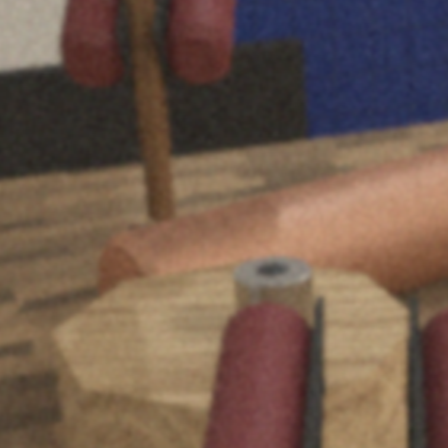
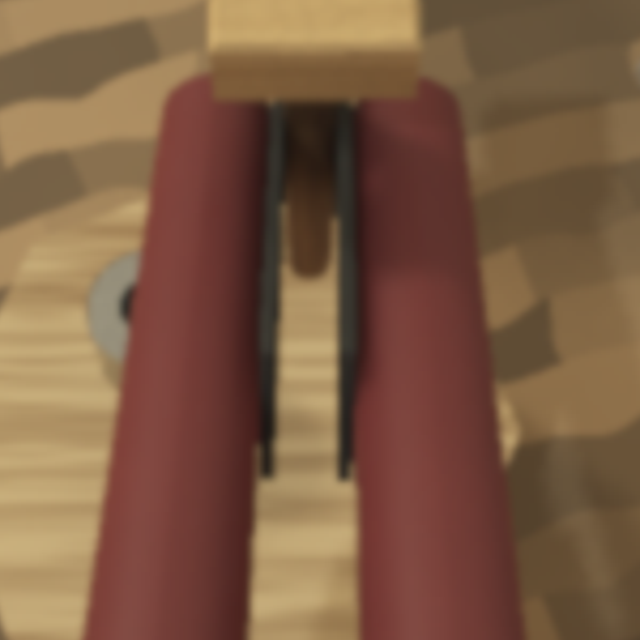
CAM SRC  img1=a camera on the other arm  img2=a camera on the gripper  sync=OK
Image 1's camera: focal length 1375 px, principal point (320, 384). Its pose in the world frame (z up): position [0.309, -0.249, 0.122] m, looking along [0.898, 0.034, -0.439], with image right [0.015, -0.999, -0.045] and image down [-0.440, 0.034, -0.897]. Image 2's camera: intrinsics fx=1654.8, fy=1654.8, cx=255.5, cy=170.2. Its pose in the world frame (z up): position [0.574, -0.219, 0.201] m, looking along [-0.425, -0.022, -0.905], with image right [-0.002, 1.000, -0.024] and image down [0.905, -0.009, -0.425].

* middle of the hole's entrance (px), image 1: (272, 269)
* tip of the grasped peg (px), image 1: (162, 216)
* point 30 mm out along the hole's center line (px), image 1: (260, 83)
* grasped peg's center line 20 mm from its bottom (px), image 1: (149, 90)
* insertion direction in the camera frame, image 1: [0.05, 0.90, 0.44]
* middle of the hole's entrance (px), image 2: (147, 305)
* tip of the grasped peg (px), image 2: (309, 259)
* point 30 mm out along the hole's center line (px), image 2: (118, 183)
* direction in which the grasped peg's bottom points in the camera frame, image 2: [0.02, 0.43, 0.90]
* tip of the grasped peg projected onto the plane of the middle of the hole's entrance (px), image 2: (308, 295)
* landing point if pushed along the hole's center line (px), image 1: (168, 275)

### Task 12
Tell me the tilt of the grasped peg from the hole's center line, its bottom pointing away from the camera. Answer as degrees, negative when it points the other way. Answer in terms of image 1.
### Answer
0
